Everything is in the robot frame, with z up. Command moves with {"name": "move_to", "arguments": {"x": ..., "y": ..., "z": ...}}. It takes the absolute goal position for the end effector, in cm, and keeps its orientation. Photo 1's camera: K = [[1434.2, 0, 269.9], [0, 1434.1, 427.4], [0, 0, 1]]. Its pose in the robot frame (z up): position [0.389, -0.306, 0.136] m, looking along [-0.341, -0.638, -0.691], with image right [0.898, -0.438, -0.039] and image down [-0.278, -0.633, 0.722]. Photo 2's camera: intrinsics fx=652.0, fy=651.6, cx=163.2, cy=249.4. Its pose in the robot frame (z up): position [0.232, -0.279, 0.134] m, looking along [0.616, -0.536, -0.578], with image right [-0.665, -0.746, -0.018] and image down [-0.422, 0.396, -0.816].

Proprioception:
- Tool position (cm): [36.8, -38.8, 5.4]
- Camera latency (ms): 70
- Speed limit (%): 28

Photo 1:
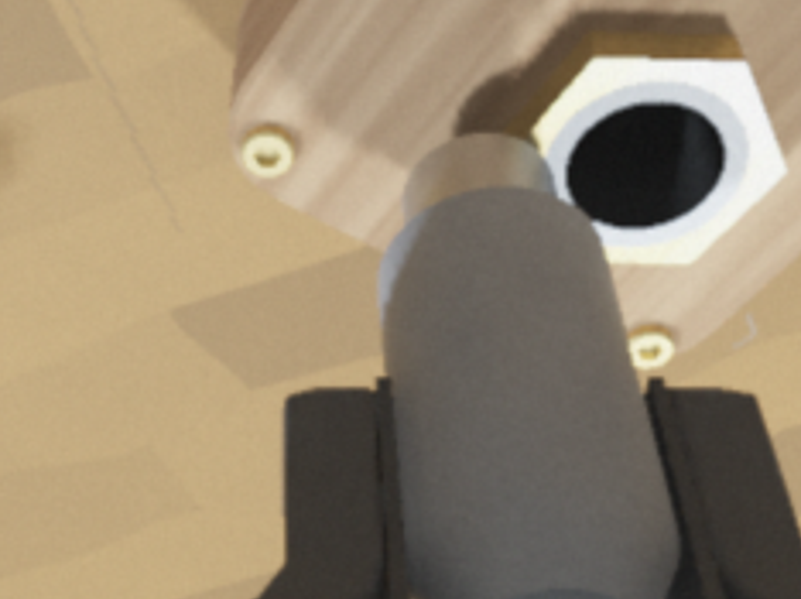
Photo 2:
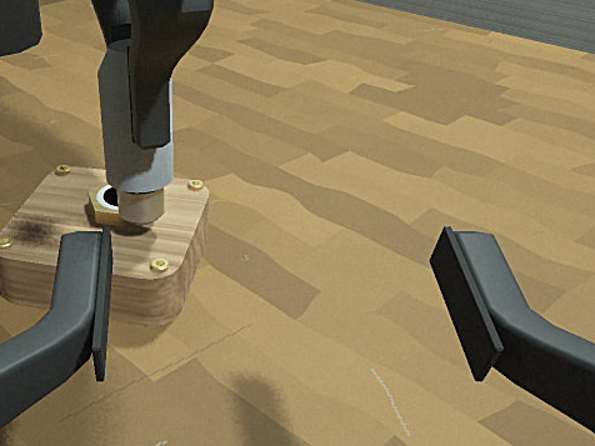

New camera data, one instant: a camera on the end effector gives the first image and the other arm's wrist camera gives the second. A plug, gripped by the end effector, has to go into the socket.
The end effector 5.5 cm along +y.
{"name": "move_to", "arguments": {"x": 36.8, "y": -33.3, "z": 5.4}}
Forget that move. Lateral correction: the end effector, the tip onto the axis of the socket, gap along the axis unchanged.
{"name": "move_to", "arguments": {"x": 38.3, "y": -39.3, "z": 5.4}}
